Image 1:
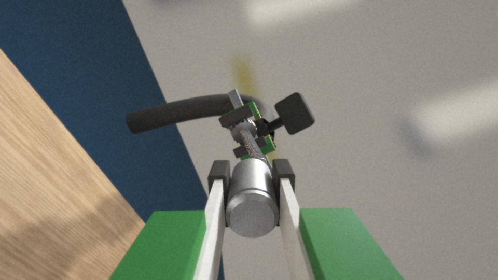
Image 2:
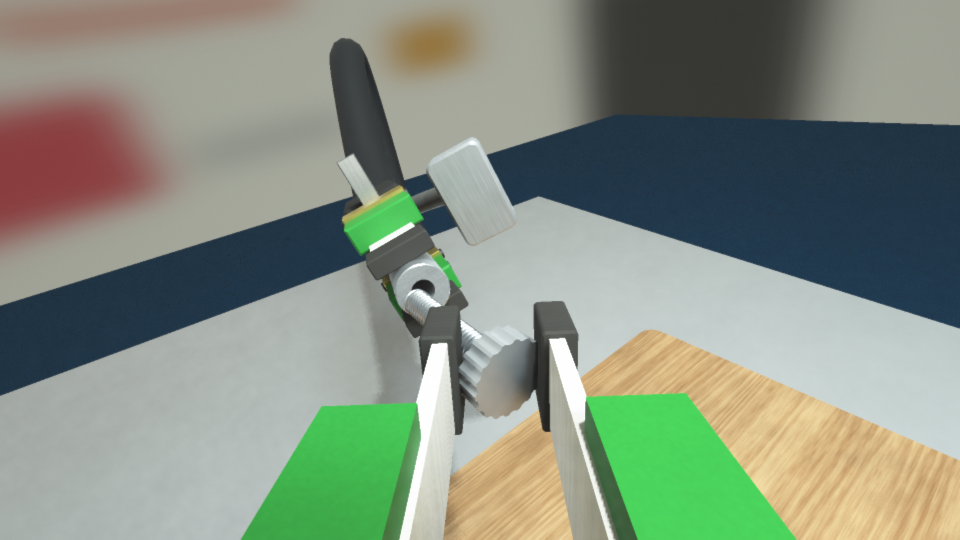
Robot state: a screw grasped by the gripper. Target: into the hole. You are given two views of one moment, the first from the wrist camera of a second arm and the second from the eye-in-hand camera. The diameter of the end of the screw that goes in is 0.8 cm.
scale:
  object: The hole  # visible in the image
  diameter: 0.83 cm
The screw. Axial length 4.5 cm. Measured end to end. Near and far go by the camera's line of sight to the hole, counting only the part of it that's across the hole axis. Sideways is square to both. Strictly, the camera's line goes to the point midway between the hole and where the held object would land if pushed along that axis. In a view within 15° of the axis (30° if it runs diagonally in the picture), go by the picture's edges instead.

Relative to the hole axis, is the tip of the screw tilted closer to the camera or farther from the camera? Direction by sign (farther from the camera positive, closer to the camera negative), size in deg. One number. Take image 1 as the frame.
15
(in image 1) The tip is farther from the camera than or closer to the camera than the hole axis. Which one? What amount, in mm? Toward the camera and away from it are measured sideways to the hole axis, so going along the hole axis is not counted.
3.4 mm farther
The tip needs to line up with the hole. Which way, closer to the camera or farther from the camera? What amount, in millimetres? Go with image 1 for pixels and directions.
3.4 mm closer
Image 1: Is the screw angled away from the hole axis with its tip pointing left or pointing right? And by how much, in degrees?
14° right
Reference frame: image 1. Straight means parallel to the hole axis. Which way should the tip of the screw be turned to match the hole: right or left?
Left
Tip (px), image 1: [260, 163]
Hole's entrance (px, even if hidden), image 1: [251, 175]
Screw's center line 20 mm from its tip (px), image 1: [251, 146]
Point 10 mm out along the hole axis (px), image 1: [251, 167]
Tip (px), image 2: [415, 301]
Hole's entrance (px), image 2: [423, 290]
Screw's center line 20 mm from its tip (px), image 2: [451, 330]
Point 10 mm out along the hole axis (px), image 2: [428, 299]
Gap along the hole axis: 21.0 mm
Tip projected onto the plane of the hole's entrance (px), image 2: [407, 282]
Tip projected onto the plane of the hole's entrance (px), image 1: [262, 181]
